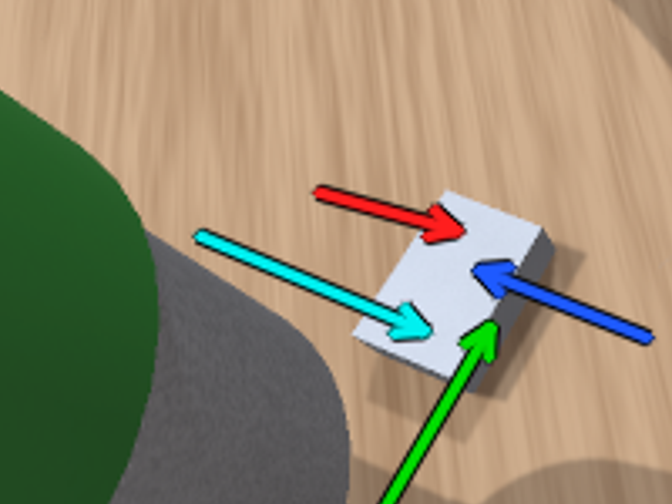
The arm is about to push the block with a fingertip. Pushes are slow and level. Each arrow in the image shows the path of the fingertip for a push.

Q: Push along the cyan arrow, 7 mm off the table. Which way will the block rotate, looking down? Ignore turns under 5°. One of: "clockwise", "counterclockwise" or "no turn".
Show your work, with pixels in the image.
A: The push goes from [200, 236] to [424, 331].
In the image, it goes mostly right.
The center of mass is at [459, 289].
The push's line passes below the center of mass.
Pushing right, below the center of mass, turns it counterclockwise.
Answer: counterclockwise
